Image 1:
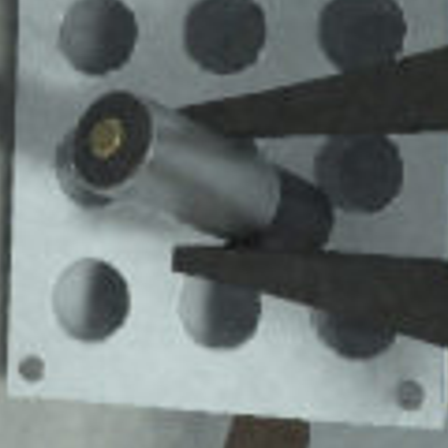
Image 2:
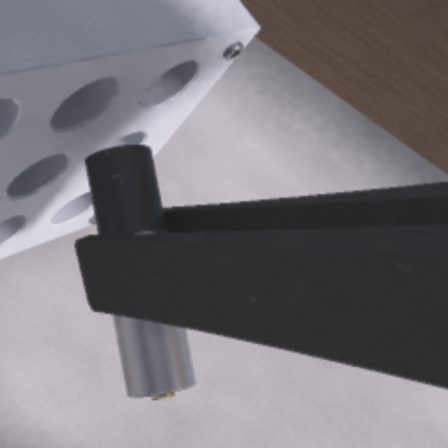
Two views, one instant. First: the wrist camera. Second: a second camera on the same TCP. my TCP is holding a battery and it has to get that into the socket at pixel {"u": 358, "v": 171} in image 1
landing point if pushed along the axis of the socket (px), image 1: (304, 221)
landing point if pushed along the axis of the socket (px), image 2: (99, 126)

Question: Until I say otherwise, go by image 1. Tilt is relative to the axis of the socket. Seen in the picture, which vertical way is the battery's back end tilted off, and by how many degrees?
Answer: Up, 13.7°

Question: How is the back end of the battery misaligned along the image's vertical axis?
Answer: Tilted up
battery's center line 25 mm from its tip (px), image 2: (139, 269)
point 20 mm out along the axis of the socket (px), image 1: (343, 168)
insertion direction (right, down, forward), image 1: [0.25, 0.04, 0.97]
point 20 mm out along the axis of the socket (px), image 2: (142, 186)

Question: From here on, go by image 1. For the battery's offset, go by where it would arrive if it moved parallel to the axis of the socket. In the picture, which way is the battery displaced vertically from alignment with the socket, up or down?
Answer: Down
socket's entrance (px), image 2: (86, 105)
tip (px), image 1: (297, 222)
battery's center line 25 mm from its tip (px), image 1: (215, 186)

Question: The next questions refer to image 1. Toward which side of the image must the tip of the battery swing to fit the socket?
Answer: Left

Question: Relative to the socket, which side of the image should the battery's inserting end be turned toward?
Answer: Left
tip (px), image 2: (117, 153)
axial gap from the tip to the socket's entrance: 7 mm
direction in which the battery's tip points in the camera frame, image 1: [0.54, 0.27, 0.79]
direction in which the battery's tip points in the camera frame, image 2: [-0.18, -0.97, 0.13]
